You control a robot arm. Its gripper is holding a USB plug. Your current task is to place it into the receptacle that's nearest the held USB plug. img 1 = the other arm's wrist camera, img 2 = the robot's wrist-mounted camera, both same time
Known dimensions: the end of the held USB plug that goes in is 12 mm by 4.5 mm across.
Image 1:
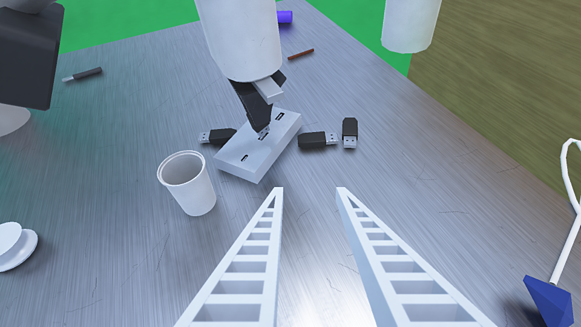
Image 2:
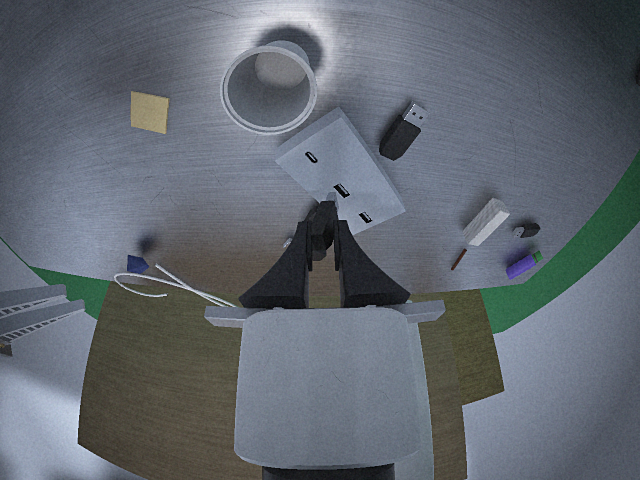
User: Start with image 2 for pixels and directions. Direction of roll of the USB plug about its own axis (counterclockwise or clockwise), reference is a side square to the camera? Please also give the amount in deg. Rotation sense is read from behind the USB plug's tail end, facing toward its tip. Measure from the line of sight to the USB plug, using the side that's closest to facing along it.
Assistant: Counterclockwise, 28 degrees
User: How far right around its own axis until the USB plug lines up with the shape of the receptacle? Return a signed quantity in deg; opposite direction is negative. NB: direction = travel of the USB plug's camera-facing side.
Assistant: -21
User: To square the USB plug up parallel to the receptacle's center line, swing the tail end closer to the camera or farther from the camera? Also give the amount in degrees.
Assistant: Farther, 12 degrees
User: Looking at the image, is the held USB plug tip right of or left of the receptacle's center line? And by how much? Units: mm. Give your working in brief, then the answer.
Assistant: Tip at (333, 200), receptacle at (342, 190)
Gap along the axis ≈ 8.9 mm
Pushed straight in, it lands at (333, 190)
Its miss has a component of 8.8 px left
Scale that way ≈ 1.55 px/mm
Offset = 8.8 / 1.55 = 5.7 mm
Answer: Left, 5.7 mm
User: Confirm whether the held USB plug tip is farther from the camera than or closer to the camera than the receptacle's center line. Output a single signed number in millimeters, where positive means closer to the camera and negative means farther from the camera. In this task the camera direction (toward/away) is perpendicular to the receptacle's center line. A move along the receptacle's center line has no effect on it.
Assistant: 0.9
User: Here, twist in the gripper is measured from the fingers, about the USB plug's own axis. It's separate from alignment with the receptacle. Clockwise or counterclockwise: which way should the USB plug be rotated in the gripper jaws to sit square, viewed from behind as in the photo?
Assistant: Clockwise
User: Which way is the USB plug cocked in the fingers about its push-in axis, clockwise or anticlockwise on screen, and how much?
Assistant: anticlockwise, 12°
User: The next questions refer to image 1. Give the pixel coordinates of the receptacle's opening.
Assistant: (263, 135)
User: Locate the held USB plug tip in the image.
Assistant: (263, 132)
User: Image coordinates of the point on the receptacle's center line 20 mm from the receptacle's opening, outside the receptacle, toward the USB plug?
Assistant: (259, 119)
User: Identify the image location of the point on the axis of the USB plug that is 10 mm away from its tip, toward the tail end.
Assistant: (261, 126)
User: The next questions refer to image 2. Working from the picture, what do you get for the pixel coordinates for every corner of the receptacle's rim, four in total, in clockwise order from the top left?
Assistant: (333, 186), (340, 182), (350, 194), (343, 198)
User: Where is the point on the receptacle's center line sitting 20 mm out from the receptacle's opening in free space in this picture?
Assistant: (344, 213)
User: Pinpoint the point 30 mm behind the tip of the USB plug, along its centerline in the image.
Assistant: (323, 230)
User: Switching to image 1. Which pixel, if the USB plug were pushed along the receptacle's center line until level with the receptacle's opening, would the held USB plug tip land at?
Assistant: (265, 139)
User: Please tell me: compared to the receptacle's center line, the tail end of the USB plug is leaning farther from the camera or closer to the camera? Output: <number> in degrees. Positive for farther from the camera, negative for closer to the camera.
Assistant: -17
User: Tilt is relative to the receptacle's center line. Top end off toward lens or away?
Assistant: toward
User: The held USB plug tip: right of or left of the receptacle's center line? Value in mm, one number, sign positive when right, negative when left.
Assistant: 1.2
